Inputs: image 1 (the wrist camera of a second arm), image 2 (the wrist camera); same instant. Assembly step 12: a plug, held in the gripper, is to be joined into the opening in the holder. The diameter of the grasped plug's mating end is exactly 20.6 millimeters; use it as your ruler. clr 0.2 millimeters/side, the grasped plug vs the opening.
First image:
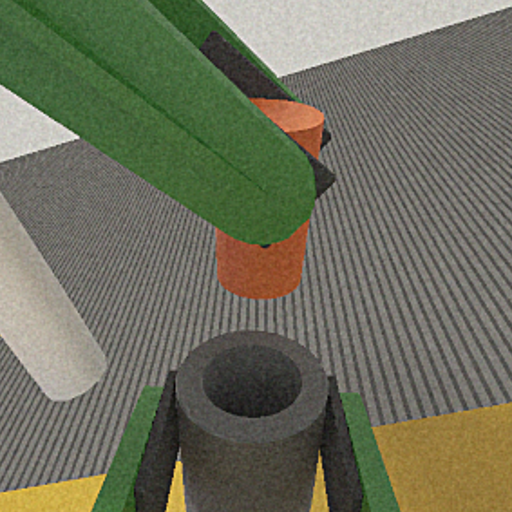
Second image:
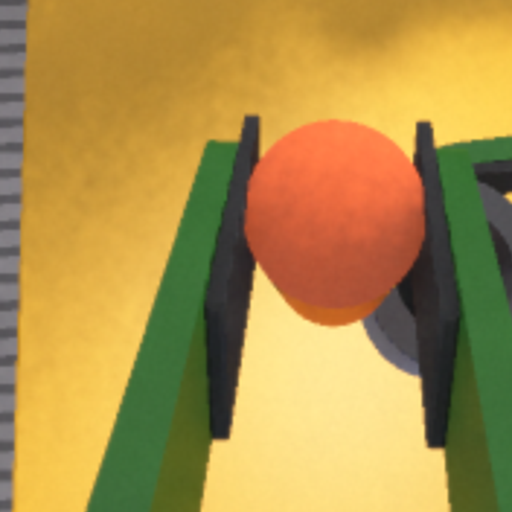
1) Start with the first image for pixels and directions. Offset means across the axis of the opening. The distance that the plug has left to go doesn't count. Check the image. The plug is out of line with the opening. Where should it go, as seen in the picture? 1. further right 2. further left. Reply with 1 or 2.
2

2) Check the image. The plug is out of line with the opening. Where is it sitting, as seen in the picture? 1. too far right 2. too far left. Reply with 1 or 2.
1

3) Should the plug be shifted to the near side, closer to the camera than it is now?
Yes

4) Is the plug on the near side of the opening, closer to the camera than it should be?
No

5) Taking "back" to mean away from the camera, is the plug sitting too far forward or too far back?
too far back
